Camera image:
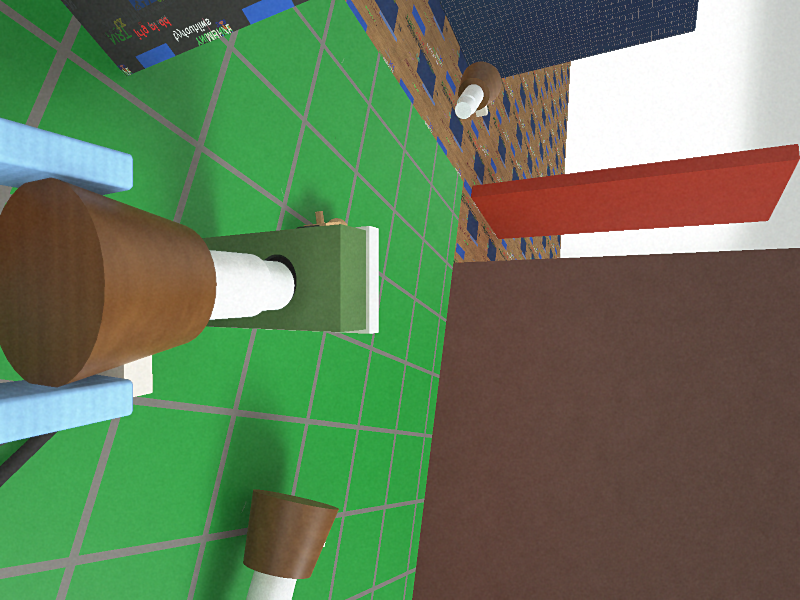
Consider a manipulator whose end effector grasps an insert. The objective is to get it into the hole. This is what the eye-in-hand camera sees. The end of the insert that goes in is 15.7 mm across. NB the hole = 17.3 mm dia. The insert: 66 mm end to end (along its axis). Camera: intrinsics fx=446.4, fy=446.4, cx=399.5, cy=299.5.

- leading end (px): x=276, y=285
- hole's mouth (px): x=275, y=281
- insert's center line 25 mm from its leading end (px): x=214, y=285
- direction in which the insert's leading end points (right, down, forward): [0.44, -0.02, 0.90]
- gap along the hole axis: 5 mm
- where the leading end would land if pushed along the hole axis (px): x=287, y=286
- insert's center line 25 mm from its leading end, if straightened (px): x=210, y=283

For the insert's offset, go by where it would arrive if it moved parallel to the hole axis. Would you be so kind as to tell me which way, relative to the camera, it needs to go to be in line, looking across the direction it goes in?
Away from the camera

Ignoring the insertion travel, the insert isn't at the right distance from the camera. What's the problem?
It's too close to the camera.

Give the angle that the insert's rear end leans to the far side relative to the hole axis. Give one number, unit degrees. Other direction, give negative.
-3.0

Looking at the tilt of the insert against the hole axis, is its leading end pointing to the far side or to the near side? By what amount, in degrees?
3.0° to the far side

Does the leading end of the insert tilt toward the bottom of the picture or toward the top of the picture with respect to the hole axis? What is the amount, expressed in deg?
1.1° up
